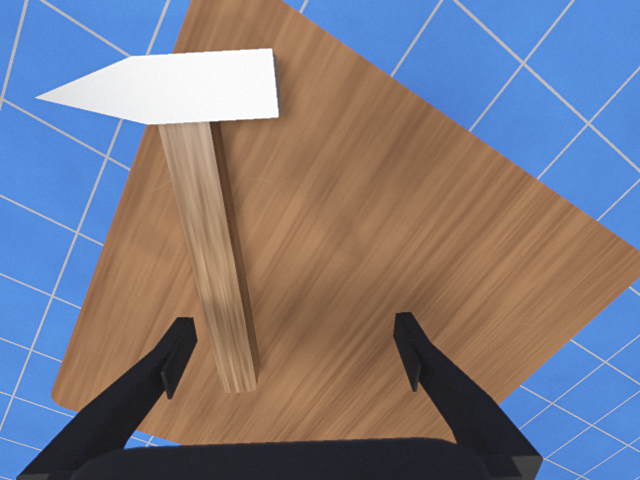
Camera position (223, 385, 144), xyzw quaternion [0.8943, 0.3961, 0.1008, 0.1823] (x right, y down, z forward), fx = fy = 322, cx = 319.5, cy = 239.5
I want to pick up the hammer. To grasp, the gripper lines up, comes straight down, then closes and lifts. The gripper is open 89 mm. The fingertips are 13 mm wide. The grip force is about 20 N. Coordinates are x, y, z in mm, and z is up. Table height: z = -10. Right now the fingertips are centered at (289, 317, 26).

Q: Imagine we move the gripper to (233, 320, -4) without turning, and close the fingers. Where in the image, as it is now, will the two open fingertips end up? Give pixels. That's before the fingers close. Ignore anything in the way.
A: (125, 214) and (314, 212)

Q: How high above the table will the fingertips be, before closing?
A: 6 mm

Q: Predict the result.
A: It's held firmly, and lifts cleanly.

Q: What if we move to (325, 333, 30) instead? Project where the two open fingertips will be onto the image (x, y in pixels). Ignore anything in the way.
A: (278, 360) and (468, 355)
